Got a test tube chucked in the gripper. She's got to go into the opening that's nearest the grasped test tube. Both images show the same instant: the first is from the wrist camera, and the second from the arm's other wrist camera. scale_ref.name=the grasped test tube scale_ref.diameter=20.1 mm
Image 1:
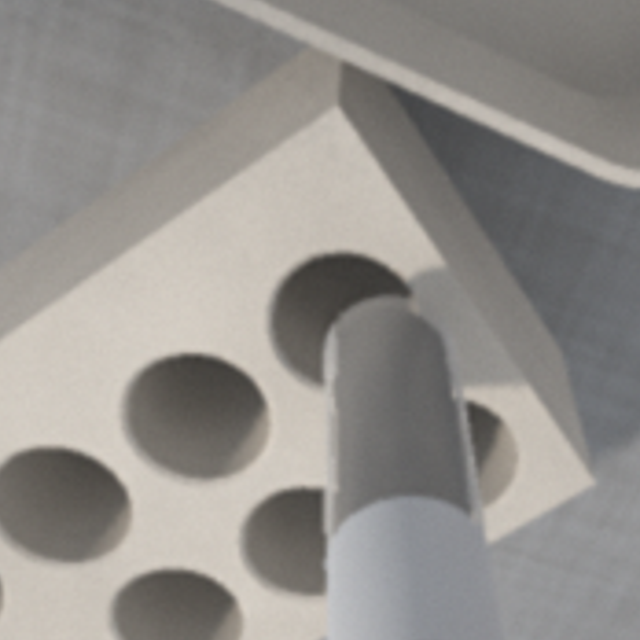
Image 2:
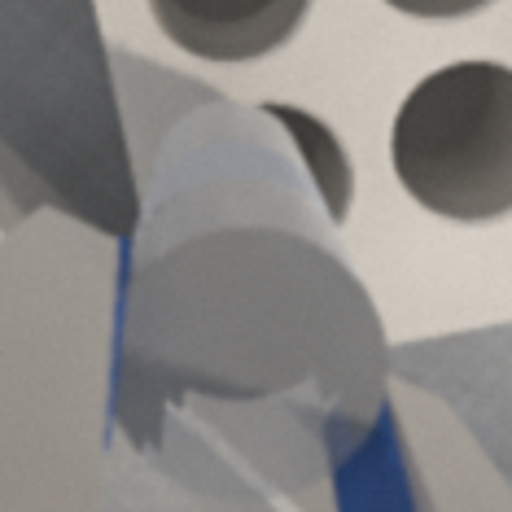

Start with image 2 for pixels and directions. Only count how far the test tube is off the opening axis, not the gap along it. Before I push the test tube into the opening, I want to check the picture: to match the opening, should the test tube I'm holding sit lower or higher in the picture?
lower

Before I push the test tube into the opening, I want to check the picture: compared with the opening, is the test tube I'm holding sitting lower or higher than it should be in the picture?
higher

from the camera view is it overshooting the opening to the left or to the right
to the left

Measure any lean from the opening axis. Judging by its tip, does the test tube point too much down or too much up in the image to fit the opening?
down
